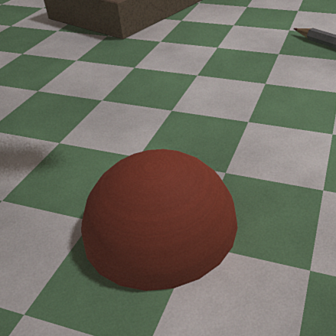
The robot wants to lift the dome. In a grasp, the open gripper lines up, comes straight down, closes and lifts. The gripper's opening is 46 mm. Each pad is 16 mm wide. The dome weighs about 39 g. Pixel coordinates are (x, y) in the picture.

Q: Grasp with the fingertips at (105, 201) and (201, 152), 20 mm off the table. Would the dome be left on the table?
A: Yes.
